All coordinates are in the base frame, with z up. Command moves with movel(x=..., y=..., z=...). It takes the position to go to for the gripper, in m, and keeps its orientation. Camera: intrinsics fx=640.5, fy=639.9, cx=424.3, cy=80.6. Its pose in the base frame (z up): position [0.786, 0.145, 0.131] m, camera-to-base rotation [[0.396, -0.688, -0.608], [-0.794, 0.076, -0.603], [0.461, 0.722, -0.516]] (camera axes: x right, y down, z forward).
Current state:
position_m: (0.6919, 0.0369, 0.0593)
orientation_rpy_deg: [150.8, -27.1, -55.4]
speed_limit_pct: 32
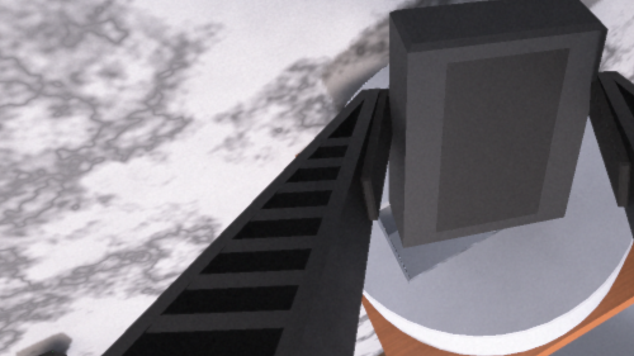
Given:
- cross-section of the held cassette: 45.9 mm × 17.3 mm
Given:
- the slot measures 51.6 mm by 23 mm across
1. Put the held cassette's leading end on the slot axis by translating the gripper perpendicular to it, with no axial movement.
movel(x=0.6926, y=0.0358, z=0.0521)
